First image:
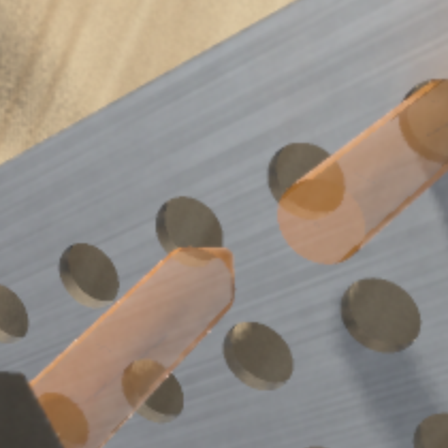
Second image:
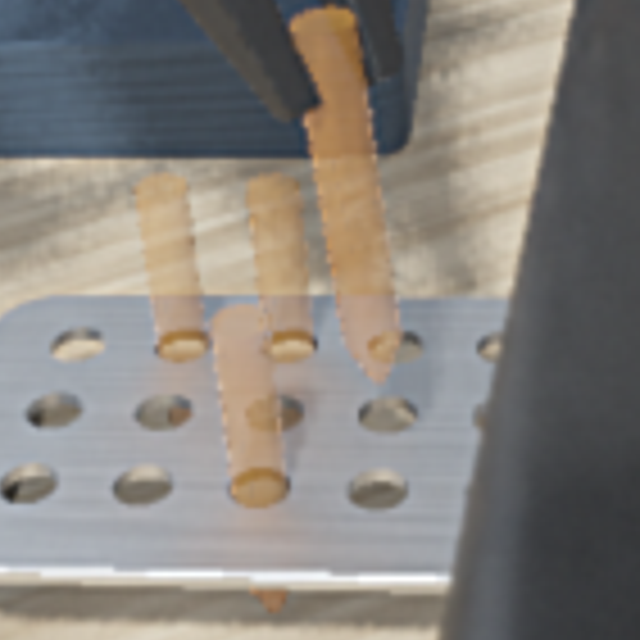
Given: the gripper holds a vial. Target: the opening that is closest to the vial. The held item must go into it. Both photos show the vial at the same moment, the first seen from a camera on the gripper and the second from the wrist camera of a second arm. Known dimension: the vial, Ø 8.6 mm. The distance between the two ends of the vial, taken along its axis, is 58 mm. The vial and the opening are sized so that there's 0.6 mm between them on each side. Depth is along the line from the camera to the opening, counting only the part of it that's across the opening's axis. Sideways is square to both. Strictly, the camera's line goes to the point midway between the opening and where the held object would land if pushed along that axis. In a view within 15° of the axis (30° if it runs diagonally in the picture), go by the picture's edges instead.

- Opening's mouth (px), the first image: [305, 181]
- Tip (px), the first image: [224, 256]
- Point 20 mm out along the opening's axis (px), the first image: [227, 240]
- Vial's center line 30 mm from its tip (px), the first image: [103, 377]
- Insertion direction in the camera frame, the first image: [0.64, -0.35, 0.68]
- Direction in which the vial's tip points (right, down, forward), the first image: [0.57, -0.37, 0.74]
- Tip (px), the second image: [379, 379]
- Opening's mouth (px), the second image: [377, 489]
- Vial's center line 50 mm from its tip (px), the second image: [331, 75]
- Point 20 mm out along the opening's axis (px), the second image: [370, 387]
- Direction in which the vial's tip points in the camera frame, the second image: [0.13, 0.84, 0.53]
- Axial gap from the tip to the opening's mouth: 20.3 mm
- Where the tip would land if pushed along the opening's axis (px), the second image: [386, 483]
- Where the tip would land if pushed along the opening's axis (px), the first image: [303, 195]
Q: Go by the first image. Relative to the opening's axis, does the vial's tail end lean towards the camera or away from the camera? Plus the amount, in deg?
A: Towards, 4 degrees
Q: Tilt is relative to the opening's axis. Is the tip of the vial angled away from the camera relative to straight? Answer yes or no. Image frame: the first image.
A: yes
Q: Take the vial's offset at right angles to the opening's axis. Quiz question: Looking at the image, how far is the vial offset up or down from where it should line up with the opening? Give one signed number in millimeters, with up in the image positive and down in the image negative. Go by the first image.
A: -1.2 mm
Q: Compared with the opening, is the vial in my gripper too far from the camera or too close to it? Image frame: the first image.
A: It's too far from the camera.
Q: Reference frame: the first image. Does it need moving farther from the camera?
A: No.
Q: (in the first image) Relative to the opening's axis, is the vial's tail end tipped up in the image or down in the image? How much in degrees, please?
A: Down, 4 degrees
